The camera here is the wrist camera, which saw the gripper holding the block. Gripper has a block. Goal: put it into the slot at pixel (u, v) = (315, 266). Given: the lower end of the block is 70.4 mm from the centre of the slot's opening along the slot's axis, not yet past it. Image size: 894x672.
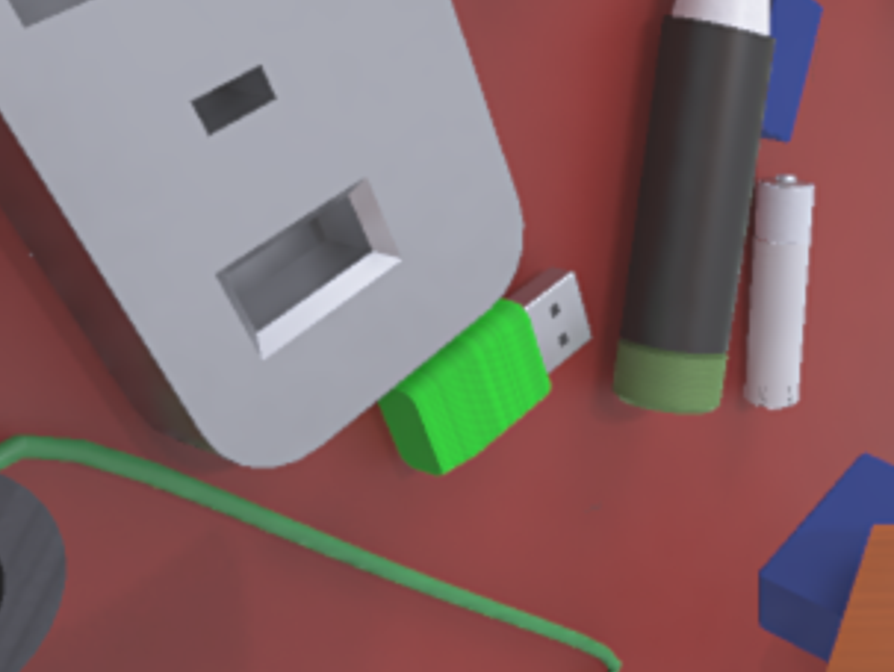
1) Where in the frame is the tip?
[809, 534]
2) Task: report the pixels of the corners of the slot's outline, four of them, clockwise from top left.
[237, 279], [360, 198], [384, 254], [268, 337]
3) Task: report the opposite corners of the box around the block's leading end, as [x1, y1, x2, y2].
[757, 457, 857, 617]
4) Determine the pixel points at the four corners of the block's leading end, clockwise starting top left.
[857, 457], [854, 502], [758, 617], [757, 572]
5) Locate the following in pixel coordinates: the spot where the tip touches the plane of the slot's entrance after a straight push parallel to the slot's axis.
[238, 349]
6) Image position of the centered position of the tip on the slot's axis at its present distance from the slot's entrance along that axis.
[873, 421]
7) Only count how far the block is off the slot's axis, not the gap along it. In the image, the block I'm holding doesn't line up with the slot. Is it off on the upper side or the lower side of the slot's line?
lower
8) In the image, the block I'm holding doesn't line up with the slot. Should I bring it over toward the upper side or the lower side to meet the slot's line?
upper
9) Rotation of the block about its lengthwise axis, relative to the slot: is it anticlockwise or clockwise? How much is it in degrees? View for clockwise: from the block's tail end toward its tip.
clockwise, 2 degrees
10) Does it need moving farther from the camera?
Yes.
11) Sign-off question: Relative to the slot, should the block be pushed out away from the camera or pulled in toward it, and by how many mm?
Out away from the camera, 6 mm
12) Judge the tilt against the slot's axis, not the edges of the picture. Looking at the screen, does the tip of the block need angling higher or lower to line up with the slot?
Lower
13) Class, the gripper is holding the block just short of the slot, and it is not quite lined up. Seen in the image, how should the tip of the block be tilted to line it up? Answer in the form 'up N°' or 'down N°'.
down 8°
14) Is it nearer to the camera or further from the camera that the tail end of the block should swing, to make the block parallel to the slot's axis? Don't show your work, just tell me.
nearer
